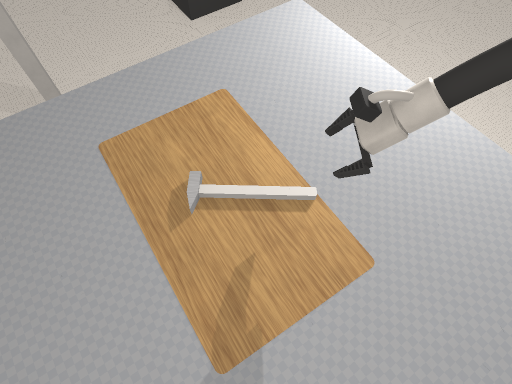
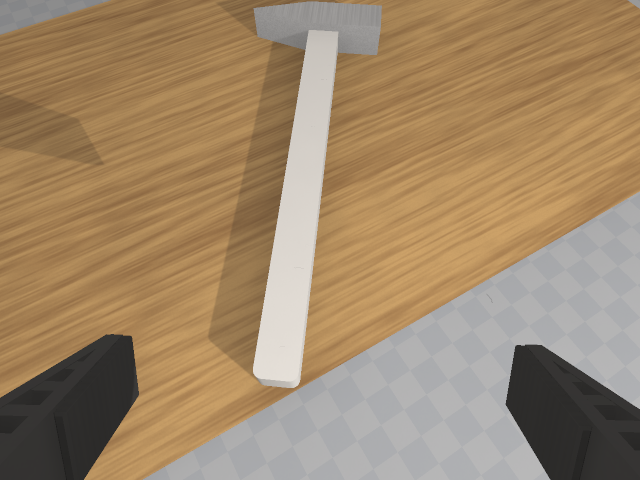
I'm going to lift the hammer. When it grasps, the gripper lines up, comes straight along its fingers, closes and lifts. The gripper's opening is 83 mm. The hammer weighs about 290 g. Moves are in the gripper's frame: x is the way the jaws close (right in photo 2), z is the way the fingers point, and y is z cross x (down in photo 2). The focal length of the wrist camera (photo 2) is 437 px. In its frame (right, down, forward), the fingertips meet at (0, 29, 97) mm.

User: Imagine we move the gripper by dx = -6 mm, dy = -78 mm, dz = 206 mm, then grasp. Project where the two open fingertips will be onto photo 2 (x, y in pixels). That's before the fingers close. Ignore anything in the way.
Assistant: (252, 68) and (385, 71)

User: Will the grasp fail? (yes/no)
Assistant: no
